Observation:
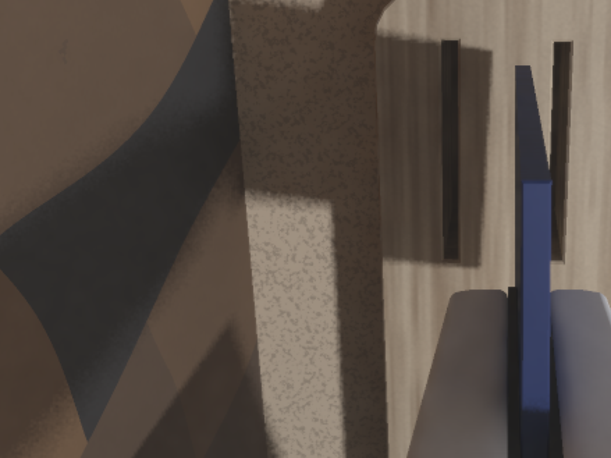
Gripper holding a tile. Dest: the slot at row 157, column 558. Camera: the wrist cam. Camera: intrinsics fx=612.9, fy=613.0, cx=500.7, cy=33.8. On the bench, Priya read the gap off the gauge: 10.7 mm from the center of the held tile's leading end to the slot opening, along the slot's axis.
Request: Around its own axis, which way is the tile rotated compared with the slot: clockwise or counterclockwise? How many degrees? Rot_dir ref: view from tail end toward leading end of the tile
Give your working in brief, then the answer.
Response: Across its leading end, its midline runs from (515, 190) to (529, 190)
Matched to the slot, that would run from (515, 190) to (529, 191)
So it's rolled about 1° counterclockwise
Final answer: 1 degree counterclockwise

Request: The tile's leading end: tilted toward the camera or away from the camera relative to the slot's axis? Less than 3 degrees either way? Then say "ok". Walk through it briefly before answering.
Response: If it were straight, the tile would be seen about 27° from end-on
It's seen about 22° from end-on
Its tail end leans 27 - 22 = 5° toward the camera, so its leading end points away from the camera
Final answer: Away

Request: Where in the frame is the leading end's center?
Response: (522, 190)

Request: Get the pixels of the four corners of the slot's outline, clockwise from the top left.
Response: (553, 42), (570, 42), (562, 262), (546, 262)

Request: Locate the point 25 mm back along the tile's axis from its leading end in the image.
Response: (526, 263)

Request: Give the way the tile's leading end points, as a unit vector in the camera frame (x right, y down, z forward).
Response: [0.01, -0.13, 0.99]

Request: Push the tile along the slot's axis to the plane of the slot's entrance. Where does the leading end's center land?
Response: (521, 164)

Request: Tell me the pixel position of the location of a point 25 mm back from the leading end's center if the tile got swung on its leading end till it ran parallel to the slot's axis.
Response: (526, 278)
